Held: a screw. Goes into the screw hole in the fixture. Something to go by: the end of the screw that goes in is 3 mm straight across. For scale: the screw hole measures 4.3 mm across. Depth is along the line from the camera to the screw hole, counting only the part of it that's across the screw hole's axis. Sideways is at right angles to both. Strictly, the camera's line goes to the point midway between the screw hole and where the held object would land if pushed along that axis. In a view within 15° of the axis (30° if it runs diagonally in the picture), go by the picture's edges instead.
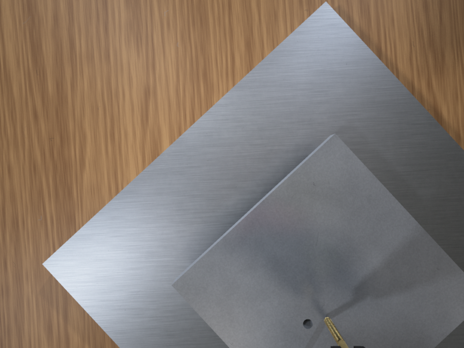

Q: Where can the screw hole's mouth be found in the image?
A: [307, 324]
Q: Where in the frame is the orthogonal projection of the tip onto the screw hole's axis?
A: [309, 326]
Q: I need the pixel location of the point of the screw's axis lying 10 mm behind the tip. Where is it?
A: [339, 340]
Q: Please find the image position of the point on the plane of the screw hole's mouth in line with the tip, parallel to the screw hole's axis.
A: [325, 318]
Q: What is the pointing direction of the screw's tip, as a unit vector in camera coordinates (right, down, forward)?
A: [0.05, 0.03, 1.00]
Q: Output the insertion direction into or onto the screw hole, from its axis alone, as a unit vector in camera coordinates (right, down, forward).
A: [0.00, 0.00, 1.00]
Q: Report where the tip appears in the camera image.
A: [327, 320]
